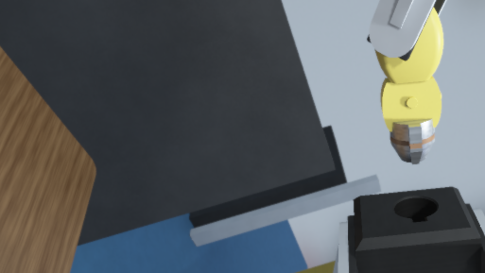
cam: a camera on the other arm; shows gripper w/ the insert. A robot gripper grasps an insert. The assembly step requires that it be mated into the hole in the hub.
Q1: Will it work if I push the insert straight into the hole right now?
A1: Yes. It's lined up and straight, so push it straight in.
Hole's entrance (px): (415, 206)
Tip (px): (413, 157)
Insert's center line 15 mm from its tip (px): (410, 110)
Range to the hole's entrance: 15.6 cm
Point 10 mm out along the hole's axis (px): (413, 178)
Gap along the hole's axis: 17.0 mm
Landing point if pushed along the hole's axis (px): (416, 206)
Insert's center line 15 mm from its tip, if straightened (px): (410, 110)
